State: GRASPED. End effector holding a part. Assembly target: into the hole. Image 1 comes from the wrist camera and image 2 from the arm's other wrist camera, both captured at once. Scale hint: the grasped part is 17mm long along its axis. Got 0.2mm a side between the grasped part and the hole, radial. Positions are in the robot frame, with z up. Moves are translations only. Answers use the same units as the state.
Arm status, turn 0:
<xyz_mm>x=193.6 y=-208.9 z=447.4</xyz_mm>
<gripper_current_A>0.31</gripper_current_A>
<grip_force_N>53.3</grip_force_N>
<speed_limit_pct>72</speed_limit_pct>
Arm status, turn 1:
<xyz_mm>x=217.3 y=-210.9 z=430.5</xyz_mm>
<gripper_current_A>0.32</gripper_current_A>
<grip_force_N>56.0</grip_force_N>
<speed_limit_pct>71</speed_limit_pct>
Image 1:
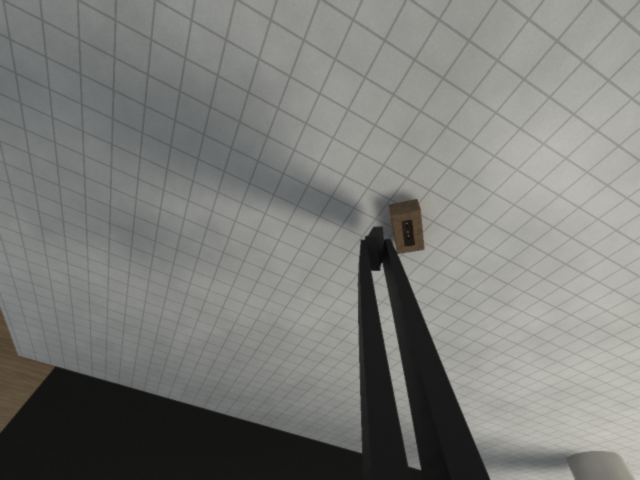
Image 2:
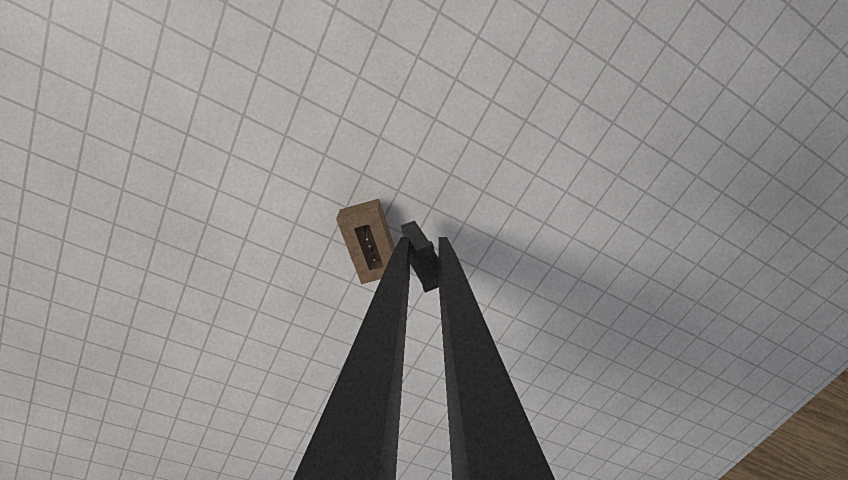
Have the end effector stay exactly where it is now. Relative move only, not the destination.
x=0.0 y=0.0 z=0.0

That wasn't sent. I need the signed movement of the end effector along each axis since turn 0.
x=23.7 y=-2.0 z=-16.9

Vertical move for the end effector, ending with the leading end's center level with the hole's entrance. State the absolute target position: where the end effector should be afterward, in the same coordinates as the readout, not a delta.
x=217.3 y=-210.9 z=427.1

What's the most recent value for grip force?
56.0 N
